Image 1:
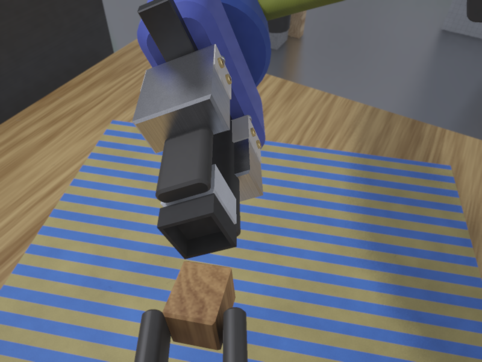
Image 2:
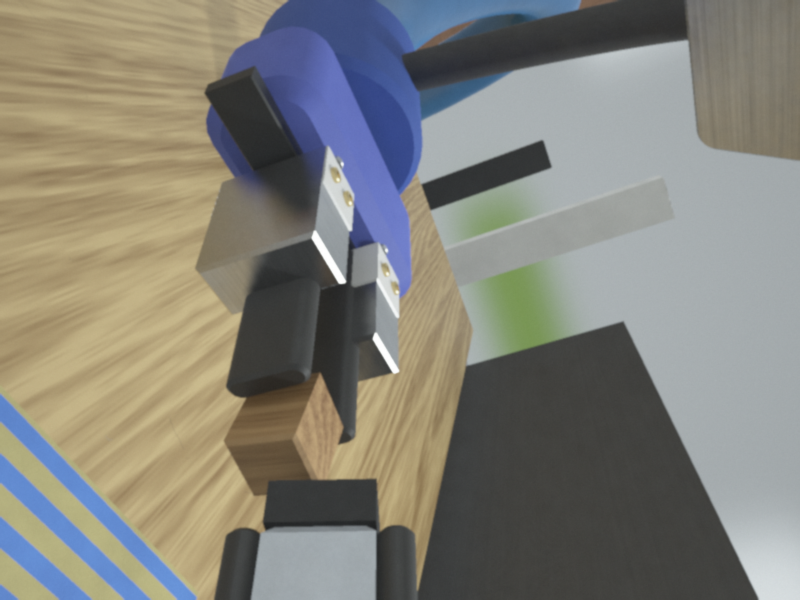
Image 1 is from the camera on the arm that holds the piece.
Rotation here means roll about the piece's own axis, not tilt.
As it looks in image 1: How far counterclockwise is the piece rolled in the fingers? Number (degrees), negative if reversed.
+3
